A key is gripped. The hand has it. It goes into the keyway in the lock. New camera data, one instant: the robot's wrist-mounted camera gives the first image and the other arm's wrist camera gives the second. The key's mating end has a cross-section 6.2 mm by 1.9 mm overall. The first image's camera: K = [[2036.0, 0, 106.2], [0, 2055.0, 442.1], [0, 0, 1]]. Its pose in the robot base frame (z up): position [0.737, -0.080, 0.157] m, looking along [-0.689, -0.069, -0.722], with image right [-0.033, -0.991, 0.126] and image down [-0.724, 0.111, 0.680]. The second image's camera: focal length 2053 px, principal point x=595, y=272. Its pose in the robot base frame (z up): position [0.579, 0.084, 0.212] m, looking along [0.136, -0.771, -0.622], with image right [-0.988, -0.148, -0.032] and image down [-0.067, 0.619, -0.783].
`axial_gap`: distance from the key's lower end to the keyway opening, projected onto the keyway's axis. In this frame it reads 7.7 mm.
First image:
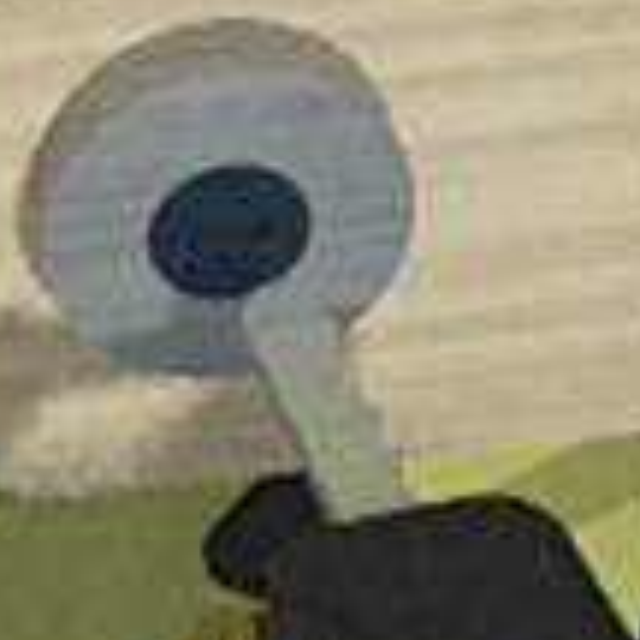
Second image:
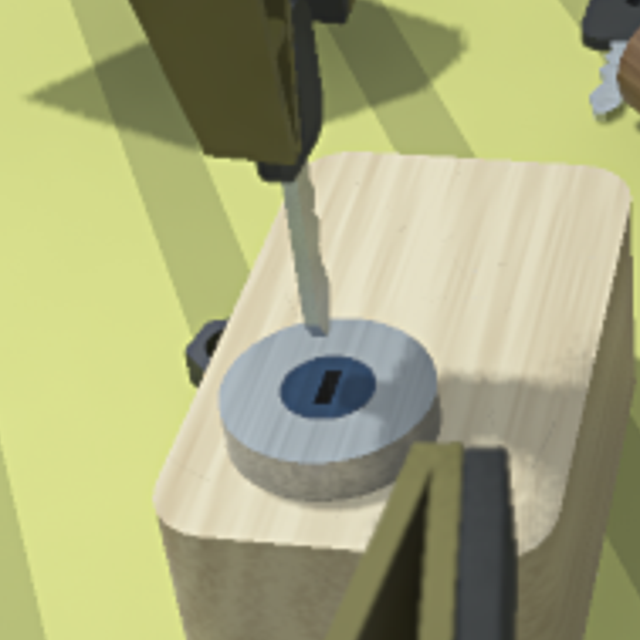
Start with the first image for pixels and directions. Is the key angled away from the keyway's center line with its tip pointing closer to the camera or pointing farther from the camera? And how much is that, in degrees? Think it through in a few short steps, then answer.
If it were straight, the key would be seen about 41° from end-on
It's seen about 41° from end-on
Its back end leans 41 - 41 = 0°
Answer: 0°
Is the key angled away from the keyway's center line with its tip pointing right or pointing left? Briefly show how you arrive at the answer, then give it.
Tip at x=269, y=296
30 mm back along its center line: x=427, y=594
If it were straight, that would be at x=364, y=621
The difference has a component of 68.8 px right
At about 17.23 px/mm, that's 68.8 / 17.23 = 4.0 mm
Its back end leans asin(4.0 / 30) = 8° that way, so its tip points left
Answer: Left
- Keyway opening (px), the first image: x=229, y=234
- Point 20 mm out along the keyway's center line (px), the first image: x=281, y=422
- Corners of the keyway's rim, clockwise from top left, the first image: x=185, y=226, x=273, y=217, x=272, y=241, x=185, y=250
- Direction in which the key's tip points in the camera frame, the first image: [-0.25, -0.63, 0.74]
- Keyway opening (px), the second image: x=328, y=387
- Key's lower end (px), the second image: x=321, y=332
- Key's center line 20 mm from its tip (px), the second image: x=299, y=190
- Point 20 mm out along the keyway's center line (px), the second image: x=309, y=262
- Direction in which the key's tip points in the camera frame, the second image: [0.06, 0.86, 0.51]
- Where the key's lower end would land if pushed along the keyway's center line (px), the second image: x=328, y=379
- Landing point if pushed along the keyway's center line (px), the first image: x=249, y=228
